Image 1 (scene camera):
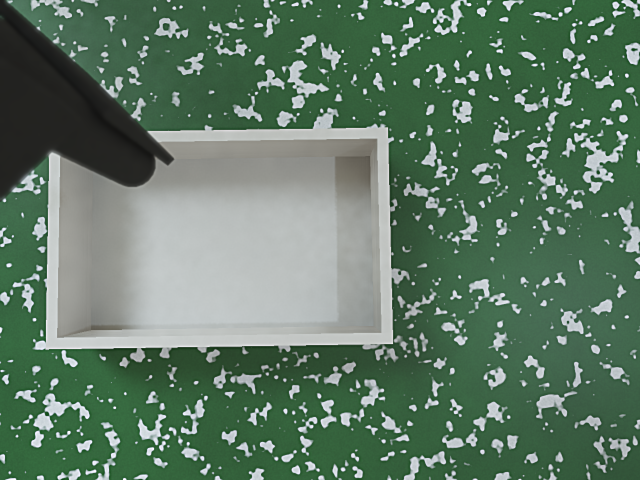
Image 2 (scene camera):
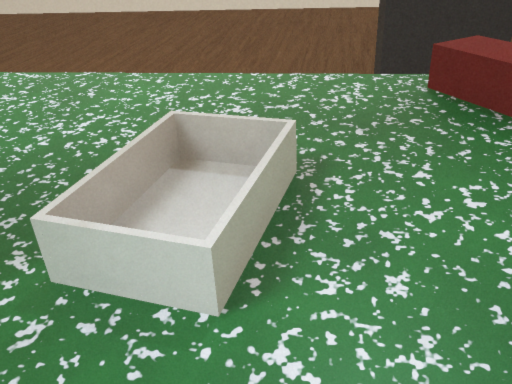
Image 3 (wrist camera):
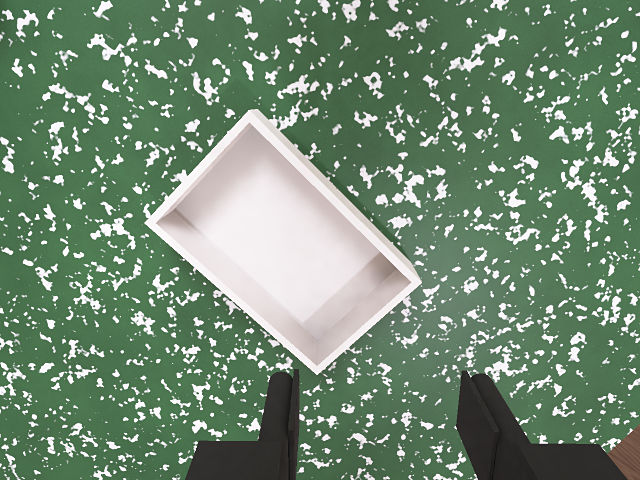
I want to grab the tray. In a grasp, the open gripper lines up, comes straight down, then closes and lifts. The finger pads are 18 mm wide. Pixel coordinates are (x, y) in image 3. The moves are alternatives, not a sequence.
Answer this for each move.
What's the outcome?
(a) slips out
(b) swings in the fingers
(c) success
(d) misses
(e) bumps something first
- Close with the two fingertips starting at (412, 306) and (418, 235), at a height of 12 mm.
a
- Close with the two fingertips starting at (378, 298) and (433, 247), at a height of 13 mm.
e
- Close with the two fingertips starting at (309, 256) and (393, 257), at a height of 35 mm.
d
